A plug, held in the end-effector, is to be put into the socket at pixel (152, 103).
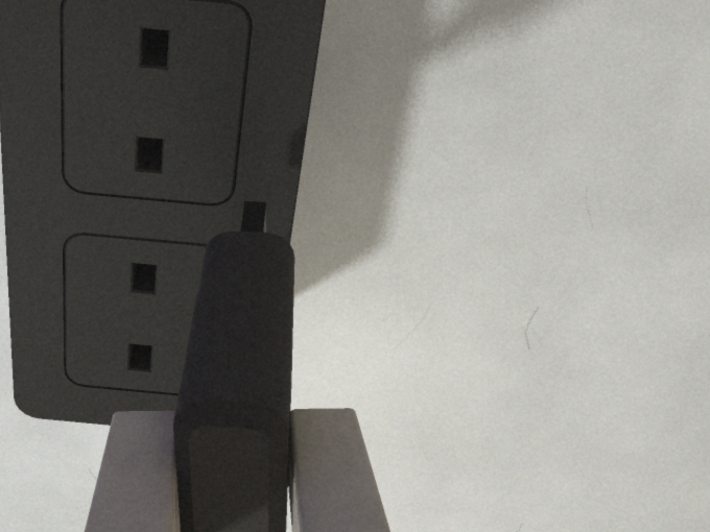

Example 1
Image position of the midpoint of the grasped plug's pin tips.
(255, 263)

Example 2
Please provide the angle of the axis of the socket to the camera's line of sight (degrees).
27

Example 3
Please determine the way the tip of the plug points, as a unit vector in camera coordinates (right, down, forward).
[0.10, -0.53, 0.84]

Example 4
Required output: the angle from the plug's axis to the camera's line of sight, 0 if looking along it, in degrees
35

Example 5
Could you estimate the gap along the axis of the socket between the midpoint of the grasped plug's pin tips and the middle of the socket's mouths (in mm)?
11.1

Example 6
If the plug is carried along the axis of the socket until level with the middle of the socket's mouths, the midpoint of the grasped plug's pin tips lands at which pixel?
(256, 231)

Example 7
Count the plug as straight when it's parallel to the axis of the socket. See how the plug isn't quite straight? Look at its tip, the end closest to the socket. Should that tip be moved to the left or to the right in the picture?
Left

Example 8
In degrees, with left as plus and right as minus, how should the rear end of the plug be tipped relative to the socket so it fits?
-3°

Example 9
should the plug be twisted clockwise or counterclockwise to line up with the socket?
clockwise

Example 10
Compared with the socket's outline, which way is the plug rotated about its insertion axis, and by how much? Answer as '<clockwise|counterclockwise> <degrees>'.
counterclockwise 6

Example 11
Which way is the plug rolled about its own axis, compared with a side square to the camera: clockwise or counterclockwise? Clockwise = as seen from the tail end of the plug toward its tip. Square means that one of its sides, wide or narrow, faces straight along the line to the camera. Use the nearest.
Counterclockwise

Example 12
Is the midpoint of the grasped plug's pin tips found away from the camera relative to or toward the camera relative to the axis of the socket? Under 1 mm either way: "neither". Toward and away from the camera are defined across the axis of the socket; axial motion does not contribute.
Away

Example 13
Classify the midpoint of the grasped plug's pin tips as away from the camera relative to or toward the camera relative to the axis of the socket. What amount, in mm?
25.8 mm away
